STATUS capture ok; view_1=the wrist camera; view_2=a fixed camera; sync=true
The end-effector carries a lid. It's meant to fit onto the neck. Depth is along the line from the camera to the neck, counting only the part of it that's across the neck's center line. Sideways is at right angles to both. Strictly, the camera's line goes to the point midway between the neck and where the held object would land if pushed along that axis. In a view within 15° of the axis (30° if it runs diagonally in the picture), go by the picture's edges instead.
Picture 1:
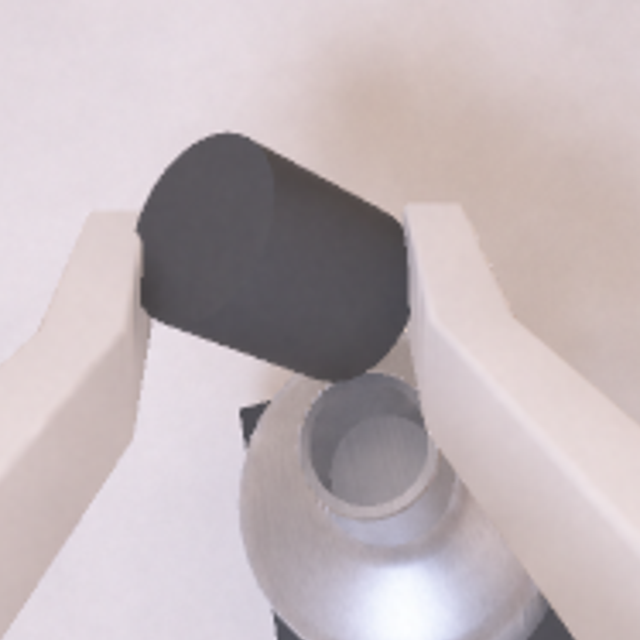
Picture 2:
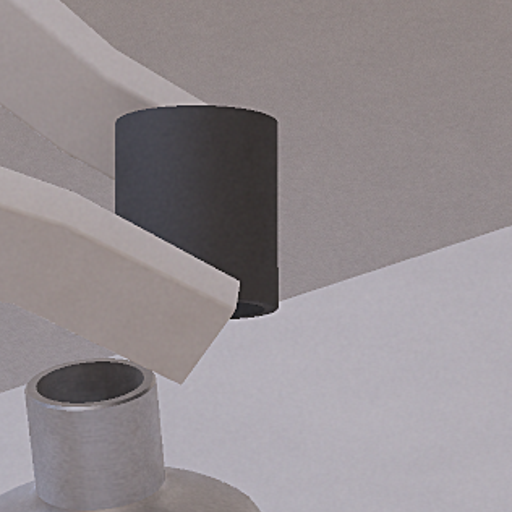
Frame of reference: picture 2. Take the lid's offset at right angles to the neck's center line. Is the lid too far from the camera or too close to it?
Too close to the camera, by 3.2 mm.

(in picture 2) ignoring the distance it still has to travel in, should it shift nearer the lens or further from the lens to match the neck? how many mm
further from the lens, 3.2 mm

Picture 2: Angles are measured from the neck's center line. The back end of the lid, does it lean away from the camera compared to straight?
Yes

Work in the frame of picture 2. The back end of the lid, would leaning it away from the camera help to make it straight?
No

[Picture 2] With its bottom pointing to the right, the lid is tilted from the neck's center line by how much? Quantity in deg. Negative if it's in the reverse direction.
-5

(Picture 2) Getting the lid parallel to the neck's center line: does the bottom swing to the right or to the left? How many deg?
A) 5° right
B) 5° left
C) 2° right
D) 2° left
A
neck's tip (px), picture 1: [368, 442]
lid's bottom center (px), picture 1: [346, 292]
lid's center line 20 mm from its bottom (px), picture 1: [256, 251]
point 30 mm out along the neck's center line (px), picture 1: [330, 380]
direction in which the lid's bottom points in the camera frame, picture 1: [0.64, 0.42, 0.64]
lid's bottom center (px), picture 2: [196, 309]
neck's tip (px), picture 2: [90, 381]
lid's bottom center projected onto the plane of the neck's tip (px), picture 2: [202, 378]
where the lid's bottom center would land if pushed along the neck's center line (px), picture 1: [360, 321]
